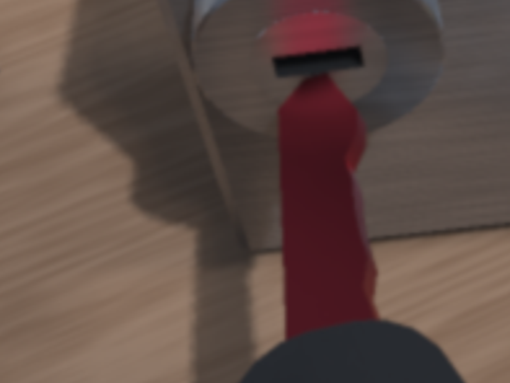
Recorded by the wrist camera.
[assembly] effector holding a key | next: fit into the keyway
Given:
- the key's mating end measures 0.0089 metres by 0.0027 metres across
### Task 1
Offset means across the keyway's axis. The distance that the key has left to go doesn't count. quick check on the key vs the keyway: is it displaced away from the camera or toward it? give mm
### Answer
away from the camera, 3 mm
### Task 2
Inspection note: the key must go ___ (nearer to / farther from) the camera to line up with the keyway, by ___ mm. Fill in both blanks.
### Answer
Nearer to, 3 mm
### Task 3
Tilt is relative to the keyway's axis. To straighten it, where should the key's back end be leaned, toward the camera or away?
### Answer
It should be leaned toward the camera.
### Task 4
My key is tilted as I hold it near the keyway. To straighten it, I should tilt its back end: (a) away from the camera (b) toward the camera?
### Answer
b
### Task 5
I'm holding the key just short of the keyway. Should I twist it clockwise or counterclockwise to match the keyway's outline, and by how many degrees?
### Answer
Clockwise, 13 degrees.
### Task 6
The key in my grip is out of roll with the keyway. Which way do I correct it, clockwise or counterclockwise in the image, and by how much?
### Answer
Clockwise, by 13°.
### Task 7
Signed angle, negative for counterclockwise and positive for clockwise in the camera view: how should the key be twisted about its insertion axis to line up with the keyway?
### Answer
13°
